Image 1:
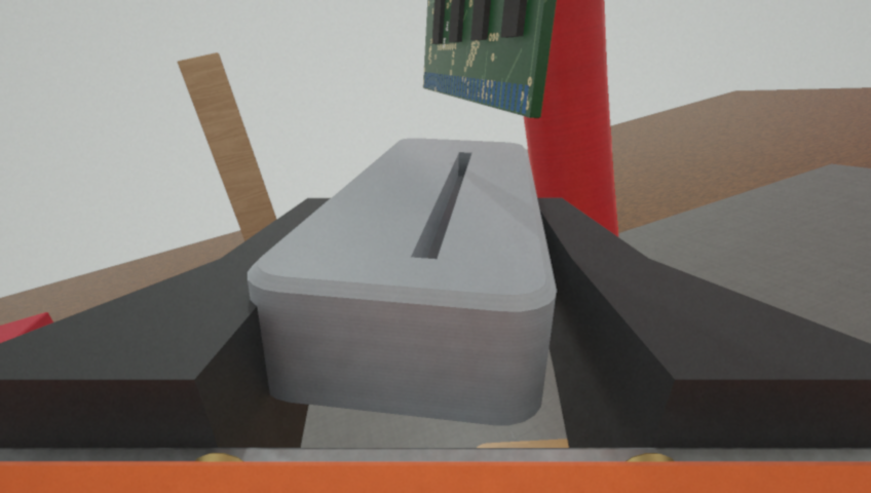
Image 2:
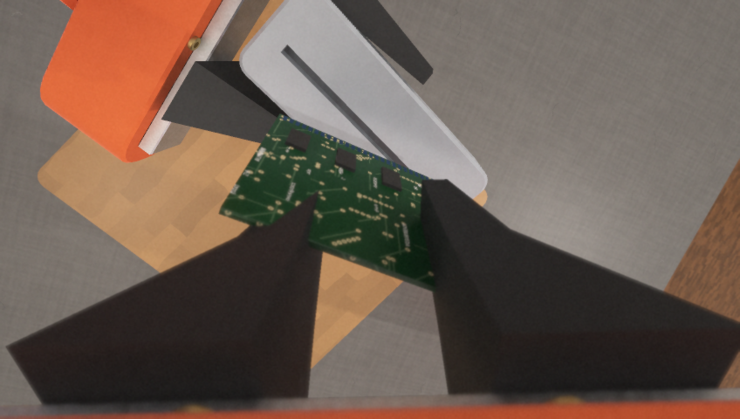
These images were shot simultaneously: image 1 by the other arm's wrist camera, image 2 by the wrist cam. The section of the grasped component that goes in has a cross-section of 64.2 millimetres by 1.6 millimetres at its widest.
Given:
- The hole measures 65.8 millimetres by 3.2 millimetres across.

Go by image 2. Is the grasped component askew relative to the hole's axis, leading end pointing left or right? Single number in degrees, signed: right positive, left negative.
0.1
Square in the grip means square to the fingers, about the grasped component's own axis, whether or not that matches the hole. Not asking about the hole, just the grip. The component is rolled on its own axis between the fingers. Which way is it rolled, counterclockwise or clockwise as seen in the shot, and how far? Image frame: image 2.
Clockwise, 26.3°
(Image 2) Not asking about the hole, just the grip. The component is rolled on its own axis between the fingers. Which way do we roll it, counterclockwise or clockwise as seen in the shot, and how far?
Counterclockwise, 26.3°
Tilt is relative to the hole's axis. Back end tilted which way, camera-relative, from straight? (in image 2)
Away from the camera.
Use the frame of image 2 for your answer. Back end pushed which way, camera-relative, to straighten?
Toward the camera.
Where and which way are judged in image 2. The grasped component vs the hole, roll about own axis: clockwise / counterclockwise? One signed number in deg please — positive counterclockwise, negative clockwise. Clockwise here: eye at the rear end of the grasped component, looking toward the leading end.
21.5
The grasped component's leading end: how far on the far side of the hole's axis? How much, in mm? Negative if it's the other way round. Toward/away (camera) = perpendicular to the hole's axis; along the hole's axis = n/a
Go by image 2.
7.3
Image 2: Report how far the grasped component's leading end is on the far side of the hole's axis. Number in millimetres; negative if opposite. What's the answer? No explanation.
7.3
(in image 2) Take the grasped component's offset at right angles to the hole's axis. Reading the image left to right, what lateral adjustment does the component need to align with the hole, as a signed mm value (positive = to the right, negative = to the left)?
-6.1 mm
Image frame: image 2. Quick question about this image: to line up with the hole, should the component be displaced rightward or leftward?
It should be displaced leftward.
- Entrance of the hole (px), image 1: x=451, y=187
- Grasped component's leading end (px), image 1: x=463, y=99
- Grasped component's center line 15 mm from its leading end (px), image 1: x=470, y=12
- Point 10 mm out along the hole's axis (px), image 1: x=453, y=131
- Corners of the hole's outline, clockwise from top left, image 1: x=459, y=152, x=472, y=152, x=437, y=259, x=410, y=257
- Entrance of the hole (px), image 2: x=357, y=122
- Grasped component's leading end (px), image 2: x=375, y=156
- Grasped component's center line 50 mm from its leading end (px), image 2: x=380, y=247
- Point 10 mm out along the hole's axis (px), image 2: x=356, y=130
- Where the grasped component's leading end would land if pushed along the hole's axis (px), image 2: x=374, y=142
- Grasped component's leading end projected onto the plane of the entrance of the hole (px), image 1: x=460, y=175
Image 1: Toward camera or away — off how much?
9.4 mm away from the camera.
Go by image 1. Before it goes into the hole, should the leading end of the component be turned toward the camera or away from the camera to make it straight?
away
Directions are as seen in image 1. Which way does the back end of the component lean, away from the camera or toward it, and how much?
Away from the camera, 1.9 degrees.
